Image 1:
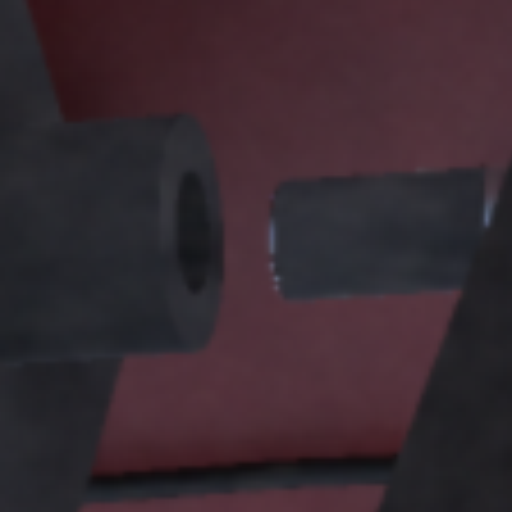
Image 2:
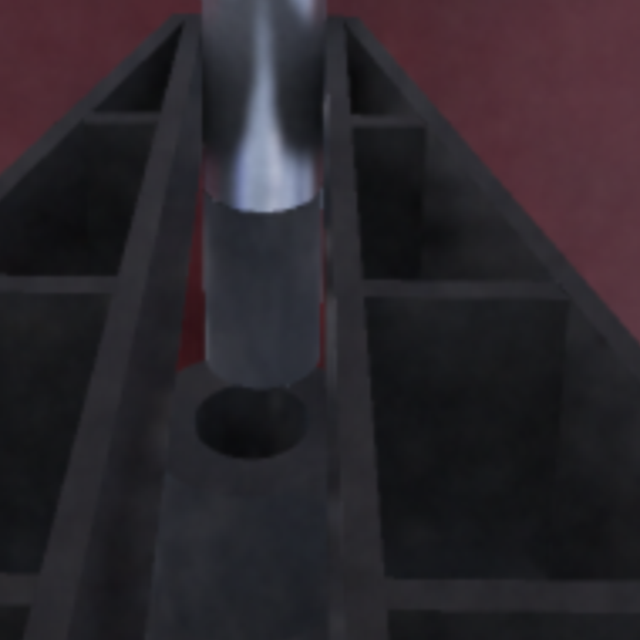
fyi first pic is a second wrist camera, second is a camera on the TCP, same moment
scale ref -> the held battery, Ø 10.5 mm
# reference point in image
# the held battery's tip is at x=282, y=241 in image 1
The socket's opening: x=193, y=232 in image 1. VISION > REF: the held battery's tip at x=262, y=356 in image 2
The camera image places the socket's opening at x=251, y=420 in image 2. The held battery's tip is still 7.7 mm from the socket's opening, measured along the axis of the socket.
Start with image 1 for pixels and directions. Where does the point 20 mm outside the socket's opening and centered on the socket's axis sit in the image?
x=422, y=216
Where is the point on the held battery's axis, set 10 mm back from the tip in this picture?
x=397, y=233
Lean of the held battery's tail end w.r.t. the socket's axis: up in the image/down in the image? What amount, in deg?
0 degrees
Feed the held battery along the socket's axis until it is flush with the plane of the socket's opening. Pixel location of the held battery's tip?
x=194, y=247
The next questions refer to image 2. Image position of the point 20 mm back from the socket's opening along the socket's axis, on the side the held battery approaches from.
x=251, y=234
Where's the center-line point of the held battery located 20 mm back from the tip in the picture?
x=263, y=162
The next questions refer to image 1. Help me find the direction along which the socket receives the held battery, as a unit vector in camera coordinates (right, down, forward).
[-1.00, 0.08, 0.06]
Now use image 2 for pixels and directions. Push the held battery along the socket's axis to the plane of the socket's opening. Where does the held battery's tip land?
x=262, y=426
